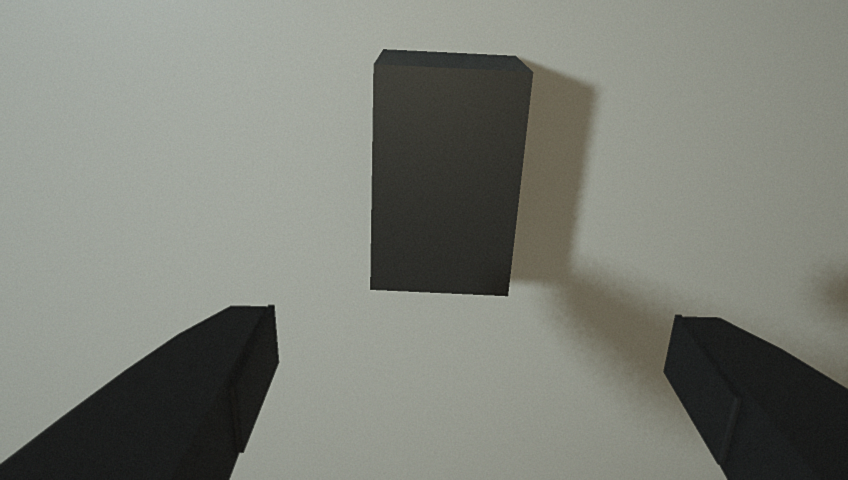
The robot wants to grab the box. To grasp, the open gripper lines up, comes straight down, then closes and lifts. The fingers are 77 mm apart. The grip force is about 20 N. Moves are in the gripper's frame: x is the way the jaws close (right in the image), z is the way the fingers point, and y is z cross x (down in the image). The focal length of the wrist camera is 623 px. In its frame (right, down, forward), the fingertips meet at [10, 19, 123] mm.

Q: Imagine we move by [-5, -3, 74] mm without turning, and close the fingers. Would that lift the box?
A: No
